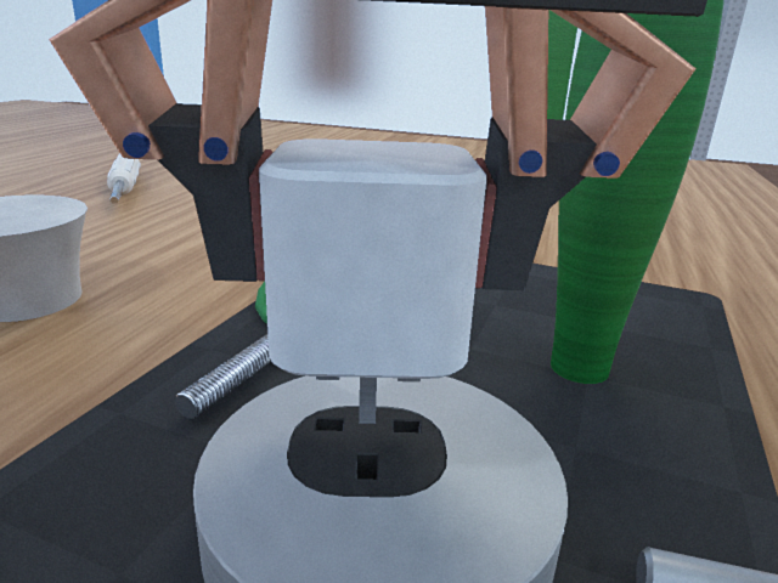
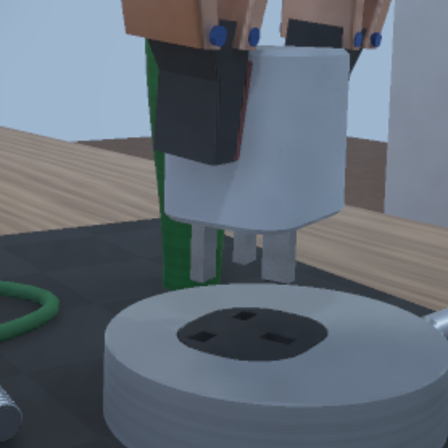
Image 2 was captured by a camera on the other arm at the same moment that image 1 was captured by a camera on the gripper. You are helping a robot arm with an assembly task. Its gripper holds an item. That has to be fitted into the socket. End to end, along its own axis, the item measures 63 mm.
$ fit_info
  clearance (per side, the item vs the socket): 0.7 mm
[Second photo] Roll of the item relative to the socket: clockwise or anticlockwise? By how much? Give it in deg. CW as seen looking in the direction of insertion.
0 degrees
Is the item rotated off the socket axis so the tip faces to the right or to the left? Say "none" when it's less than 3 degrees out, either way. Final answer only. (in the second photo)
none
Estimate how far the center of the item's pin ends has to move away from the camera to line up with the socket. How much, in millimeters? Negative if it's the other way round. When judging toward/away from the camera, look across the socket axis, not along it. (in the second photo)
+0.2
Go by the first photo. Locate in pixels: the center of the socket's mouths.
(367, 446)
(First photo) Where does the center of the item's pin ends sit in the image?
(367, 397)
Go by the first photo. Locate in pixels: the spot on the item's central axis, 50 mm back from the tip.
(372, 211)
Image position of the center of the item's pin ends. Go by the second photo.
(253, 276)
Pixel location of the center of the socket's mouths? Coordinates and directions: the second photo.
(253, 331)
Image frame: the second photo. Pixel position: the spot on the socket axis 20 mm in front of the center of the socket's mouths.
(255, 260)
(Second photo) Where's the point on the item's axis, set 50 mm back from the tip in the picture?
(259, 93)
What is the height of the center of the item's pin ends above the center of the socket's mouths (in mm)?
15.6 mm
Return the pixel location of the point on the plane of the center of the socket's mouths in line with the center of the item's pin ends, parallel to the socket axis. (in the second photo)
(251, 332)
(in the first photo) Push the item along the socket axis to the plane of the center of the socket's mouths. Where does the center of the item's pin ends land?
(366, 445)
